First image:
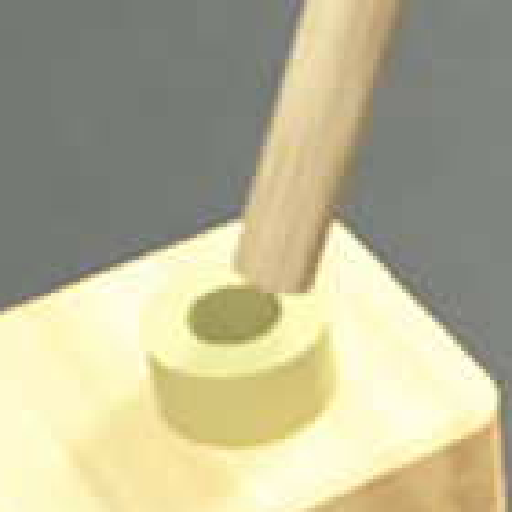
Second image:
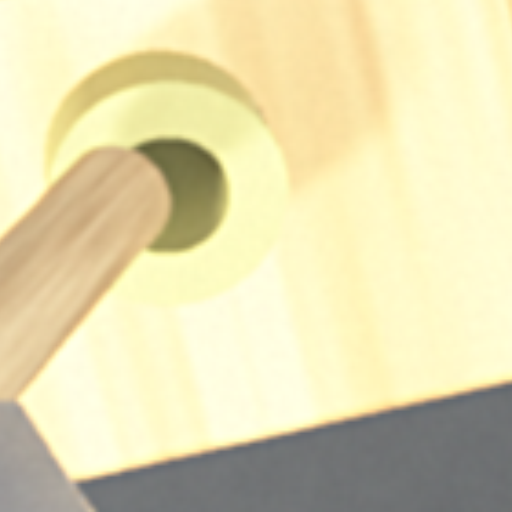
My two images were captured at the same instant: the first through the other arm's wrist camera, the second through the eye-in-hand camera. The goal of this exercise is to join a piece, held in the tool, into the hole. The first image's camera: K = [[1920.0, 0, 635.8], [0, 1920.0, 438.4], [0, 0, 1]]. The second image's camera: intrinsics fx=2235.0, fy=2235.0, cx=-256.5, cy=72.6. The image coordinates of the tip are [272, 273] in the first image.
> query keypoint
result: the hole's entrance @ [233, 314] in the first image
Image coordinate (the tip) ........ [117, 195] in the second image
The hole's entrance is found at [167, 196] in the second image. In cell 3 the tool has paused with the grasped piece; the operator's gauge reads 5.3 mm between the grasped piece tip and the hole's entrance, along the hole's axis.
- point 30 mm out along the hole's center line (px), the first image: [183, 56]
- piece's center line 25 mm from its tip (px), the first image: [343, 40]
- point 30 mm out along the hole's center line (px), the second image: [208, 339]
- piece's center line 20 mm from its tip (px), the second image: [14, 309]
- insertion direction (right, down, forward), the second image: [0.09, -0.27, 0.96]
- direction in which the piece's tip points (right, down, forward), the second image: [0.49, -0.36, 0.79]
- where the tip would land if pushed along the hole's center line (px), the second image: [112, 174]
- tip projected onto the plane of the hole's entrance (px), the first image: [280, 315]
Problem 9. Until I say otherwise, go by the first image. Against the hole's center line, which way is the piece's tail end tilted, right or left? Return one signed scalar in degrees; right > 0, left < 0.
+24
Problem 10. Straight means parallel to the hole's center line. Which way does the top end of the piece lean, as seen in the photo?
Right
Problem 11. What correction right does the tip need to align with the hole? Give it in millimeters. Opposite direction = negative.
-4
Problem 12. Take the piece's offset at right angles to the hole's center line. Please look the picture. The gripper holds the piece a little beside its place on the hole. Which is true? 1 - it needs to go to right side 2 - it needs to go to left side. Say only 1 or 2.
2
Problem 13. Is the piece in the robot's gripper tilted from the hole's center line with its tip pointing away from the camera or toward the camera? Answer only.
toward
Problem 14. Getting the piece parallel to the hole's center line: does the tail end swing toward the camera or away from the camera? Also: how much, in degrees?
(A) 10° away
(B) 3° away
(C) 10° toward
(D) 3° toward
C
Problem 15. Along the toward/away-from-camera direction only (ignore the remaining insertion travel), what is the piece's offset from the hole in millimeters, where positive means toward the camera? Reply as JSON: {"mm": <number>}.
{"mm": 1}
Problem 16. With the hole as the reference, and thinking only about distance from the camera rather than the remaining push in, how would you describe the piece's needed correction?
Further from the camera
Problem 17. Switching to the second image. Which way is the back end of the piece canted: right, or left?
It's canted left.
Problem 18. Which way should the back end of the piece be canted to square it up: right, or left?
It should be canted right.
